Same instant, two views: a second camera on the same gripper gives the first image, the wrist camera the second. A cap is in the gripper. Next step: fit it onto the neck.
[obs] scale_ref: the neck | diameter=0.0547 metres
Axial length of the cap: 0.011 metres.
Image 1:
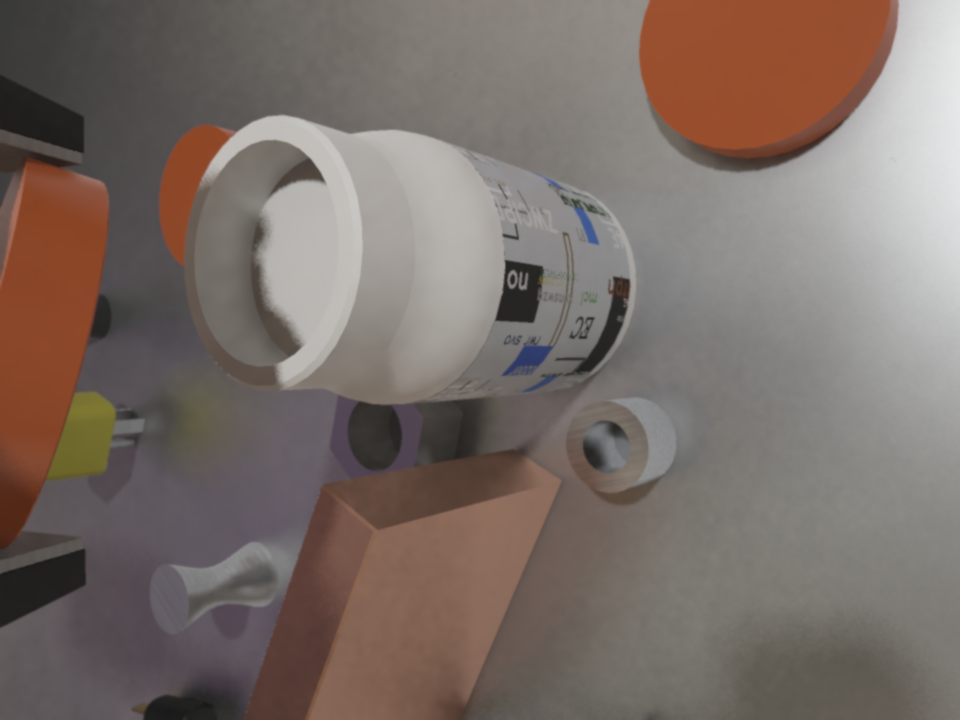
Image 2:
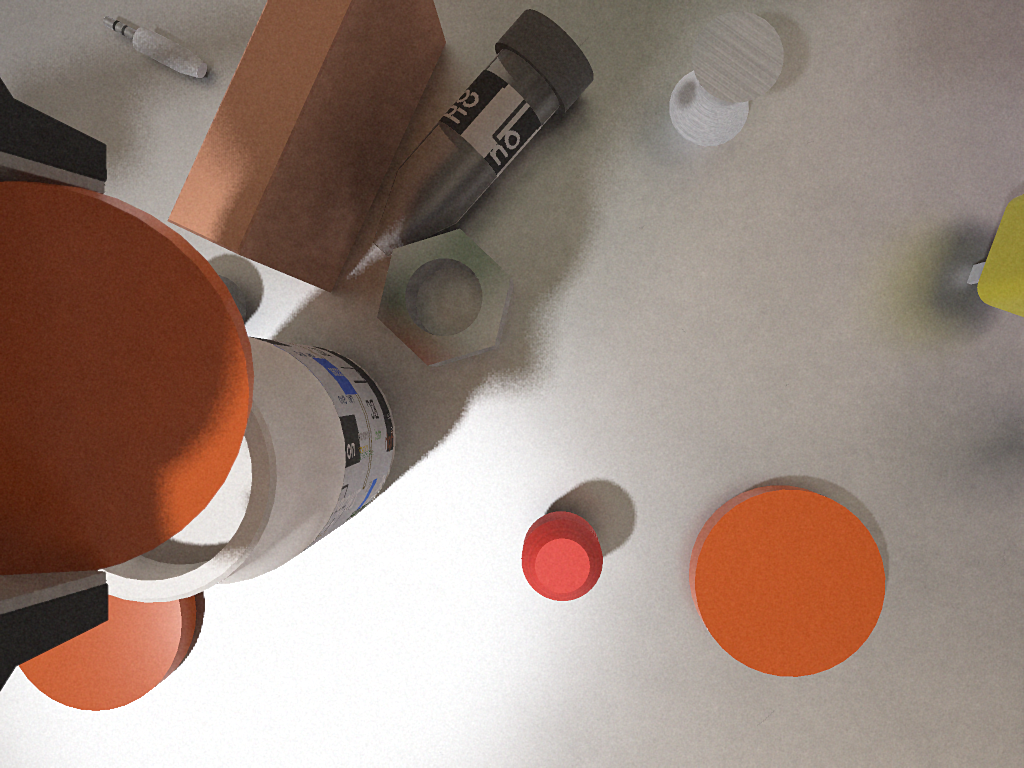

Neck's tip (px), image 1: (260, 253)
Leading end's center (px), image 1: (49, 359)
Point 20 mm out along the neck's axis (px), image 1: (167, 242)
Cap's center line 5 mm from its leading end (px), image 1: (14, 352)
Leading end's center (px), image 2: (58, 374)
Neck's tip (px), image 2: (147, 474)
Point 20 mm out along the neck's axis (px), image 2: (92, 487)
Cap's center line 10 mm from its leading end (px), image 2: (37, 389)
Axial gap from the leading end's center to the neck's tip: 38 mm
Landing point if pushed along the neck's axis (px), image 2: (171, 376)
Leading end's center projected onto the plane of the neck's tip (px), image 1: (244, 357)
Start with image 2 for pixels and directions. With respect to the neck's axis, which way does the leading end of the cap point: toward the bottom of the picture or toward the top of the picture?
Up
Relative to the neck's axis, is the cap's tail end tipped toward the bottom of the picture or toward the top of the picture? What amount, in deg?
15.1° down
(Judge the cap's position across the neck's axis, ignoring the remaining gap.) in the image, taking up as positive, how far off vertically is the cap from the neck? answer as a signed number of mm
+20 mm
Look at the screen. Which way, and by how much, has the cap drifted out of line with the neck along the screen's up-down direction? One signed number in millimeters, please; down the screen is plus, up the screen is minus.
-20 mm
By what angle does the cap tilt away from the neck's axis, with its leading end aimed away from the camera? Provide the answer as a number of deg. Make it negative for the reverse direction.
15.3
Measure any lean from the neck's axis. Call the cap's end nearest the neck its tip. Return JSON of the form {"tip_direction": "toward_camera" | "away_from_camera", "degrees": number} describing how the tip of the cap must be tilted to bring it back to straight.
{"tip_direction": "toward_camera", "degrees": 15.3}
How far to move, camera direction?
7 mm away from the camera.
